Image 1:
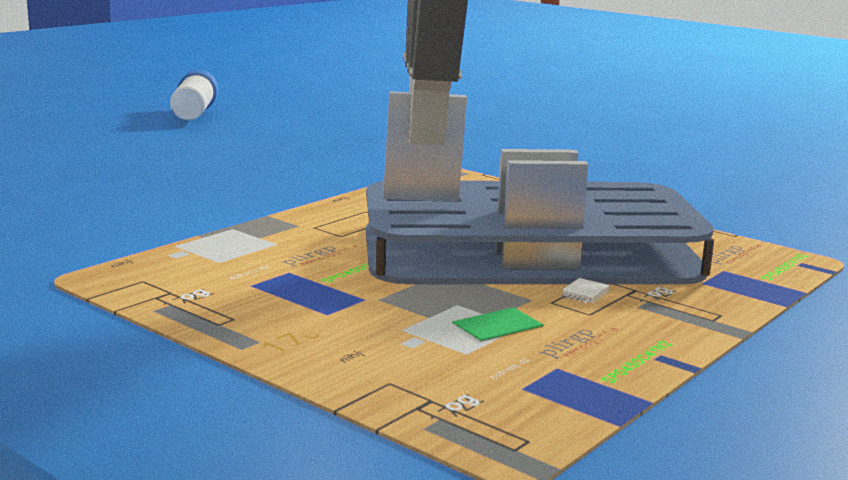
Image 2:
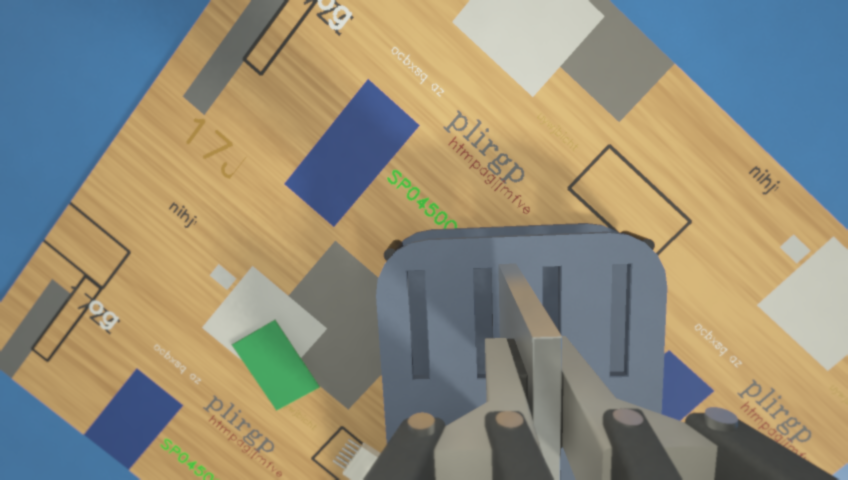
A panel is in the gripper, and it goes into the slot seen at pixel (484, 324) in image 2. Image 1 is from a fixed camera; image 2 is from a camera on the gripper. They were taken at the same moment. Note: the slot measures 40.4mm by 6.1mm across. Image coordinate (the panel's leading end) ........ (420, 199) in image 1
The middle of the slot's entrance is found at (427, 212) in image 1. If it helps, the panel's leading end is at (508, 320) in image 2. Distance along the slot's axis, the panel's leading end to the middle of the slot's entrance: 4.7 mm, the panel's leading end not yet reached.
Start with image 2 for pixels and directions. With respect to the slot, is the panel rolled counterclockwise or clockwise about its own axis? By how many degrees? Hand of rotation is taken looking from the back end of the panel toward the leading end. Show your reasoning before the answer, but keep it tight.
Across its leading end, its midline runs from (499, 321) to (516, 320)
Matched to the slot, that would run from (499, 321) to (516, 320)
So it's rolled about 0°
Answer: 0 deg
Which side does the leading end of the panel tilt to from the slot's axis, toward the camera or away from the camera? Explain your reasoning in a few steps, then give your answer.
Leading end at (508, 320)
50 mm back along its center line: (540, 408)
If it were straight, that would be at (537, 401)
The difference has a component of 8.1 px away from the camera
At about 4.15 px/mm, that's 8.1 / 4.15 = 2.0 mm
Its back end leans asin(2.0 / 50) = 2° that way, so its leading end points toward the camera
Answer: Toward
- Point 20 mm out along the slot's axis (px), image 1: (428, 175)
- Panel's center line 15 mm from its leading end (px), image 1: (422, 172)
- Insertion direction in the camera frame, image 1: [-0.03, 0.95, 0.33]
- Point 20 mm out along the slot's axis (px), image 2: (489, 348)
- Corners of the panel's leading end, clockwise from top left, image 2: (498, 264), (515, 263), (517, 374), (500, 375)
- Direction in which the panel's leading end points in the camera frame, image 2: [0.05, -0.21, 0.98]
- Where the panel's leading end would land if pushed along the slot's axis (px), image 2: (506, 316)
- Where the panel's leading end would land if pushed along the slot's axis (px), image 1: (420, 207)
